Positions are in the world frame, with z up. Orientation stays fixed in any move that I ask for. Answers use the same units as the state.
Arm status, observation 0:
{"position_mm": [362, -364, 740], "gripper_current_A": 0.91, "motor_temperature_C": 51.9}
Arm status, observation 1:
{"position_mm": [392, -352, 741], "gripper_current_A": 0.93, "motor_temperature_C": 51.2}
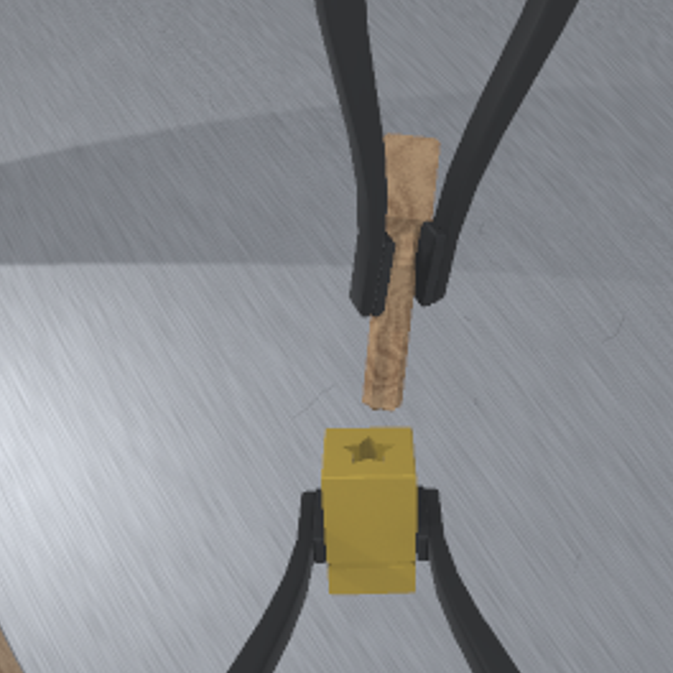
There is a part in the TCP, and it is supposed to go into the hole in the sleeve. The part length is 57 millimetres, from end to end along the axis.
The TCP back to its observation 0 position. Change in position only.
[-30, -12, -1]
